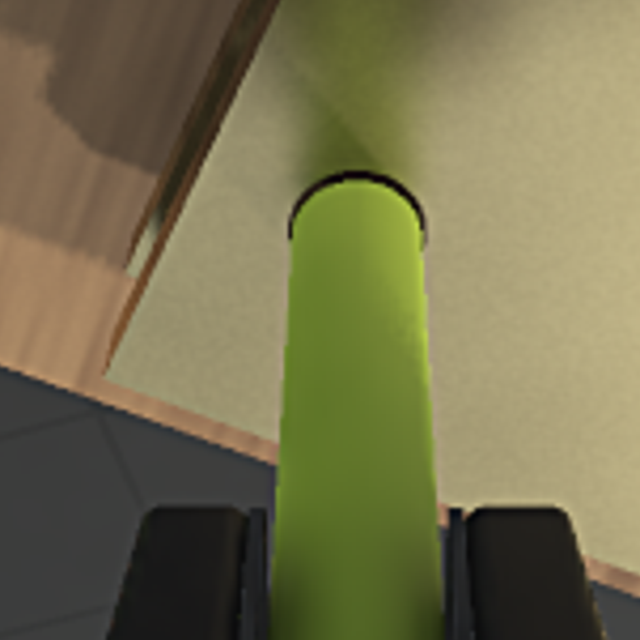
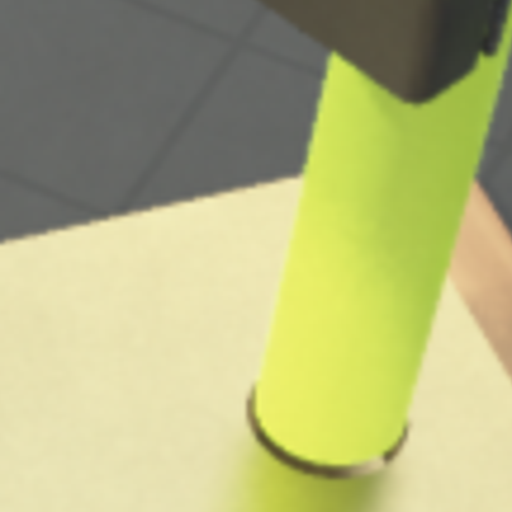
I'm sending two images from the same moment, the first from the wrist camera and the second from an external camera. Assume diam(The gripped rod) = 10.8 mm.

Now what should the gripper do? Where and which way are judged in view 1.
It's lined up and straight, so slide it straight in.
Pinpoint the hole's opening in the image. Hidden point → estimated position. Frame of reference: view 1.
[357, 231]
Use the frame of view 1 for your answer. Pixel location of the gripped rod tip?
[356, 238]
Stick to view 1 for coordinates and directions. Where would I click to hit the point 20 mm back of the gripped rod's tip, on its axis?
[356, 378]
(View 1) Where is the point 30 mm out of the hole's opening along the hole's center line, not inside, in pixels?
[357, 455]
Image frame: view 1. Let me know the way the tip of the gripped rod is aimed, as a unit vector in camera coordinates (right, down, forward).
[0.00, -0.44, 0.90]
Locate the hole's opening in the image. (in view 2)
[327, 416]
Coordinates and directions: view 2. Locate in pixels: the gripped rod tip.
[330, 406]
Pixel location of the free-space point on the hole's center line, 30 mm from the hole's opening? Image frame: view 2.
[400, 123]
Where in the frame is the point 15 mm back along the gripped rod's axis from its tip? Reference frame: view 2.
[365, 266]
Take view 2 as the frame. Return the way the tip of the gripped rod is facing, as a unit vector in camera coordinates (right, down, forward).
[-0.02, 0.61, 0.79]
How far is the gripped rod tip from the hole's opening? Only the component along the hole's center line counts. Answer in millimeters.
1 mm
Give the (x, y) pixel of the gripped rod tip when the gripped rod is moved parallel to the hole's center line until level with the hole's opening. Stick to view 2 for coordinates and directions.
[328, 415]
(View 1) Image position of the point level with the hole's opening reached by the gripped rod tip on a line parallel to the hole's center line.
[356, 231]
